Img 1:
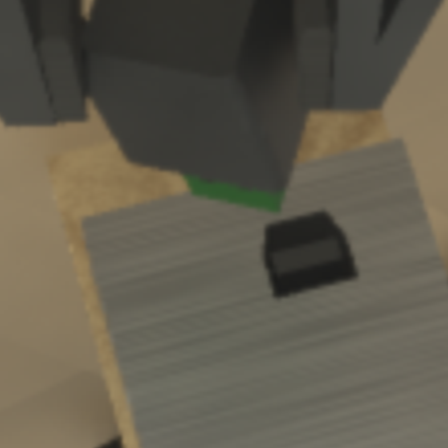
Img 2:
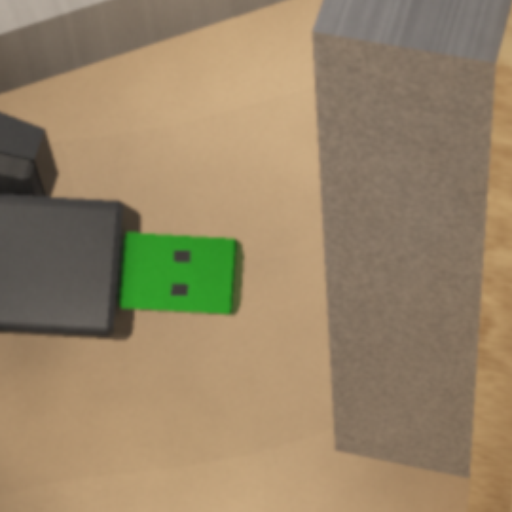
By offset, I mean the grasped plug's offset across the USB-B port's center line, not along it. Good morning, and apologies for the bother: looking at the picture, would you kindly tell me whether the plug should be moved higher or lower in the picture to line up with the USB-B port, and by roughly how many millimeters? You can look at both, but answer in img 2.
Higher, by 5.8 mm
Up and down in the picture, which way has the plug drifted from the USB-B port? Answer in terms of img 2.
Down
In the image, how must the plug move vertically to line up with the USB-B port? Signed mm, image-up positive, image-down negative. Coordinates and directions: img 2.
+5.8 mm
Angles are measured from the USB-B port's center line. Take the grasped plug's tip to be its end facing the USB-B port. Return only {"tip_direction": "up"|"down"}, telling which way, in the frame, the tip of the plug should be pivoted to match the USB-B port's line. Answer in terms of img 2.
{"tip_direction": "down"}
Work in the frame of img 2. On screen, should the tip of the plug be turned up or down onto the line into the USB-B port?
down
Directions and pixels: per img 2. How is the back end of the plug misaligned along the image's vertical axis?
Tilted down
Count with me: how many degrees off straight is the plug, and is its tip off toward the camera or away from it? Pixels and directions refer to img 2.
5 degrees, away from the camera.
